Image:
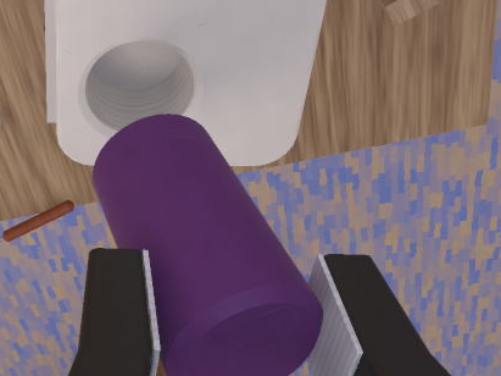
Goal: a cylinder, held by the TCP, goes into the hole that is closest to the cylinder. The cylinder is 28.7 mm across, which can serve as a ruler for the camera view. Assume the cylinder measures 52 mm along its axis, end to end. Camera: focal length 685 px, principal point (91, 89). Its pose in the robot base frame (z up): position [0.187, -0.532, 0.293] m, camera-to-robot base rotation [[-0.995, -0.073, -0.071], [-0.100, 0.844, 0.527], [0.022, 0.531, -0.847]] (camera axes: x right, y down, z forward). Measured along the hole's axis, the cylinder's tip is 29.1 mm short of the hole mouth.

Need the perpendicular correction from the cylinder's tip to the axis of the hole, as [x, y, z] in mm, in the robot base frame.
[-0.1, 0.2, 0.0]
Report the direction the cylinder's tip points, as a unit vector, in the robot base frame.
[0.23, 0.00, -0.97]
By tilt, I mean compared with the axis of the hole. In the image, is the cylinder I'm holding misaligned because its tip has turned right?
No
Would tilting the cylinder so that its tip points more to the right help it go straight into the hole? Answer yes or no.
yes
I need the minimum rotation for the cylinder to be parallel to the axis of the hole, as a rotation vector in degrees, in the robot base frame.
[0, 13, 0]
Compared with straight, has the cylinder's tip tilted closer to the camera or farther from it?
Closer to the camera.
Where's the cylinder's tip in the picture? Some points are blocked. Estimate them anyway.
(150, 161)
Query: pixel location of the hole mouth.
(140, 93)
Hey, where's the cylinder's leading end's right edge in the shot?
(201, 145)
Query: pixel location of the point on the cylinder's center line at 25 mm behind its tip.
(190, 238)
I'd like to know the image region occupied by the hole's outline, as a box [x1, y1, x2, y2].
[85, 45, 195, 137]
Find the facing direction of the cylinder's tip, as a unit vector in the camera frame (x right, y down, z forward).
[-0.25, -0.53, 0.81]
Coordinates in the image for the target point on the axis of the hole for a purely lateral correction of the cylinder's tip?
(151, 161)
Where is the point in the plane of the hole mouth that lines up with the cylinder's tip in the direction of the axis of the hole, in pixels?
(140, 92)
